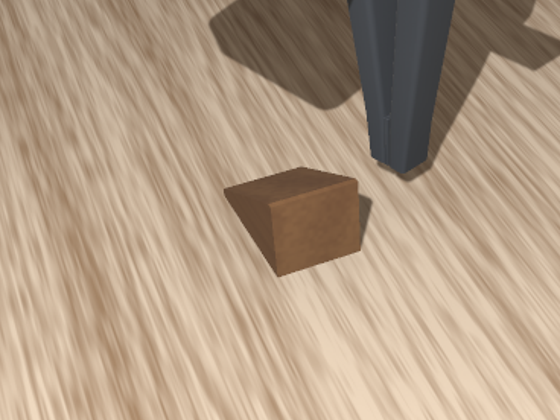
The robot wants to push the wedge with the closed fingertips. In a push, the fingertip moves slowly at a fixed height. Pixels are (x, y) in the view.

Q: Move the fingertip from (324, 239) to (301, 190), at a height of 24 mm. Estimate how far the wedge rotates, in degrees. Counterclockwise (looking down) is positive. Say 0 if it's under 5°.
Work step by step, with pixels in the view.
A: In the view, it goes mostly up.
The center of mass is at (296, 210). Projected to the push's height, it's at (293, 175).
The push's line passes through the center of mass.
Pushing up, through the center of mass, slides it with almost no turn.
Answer: 0
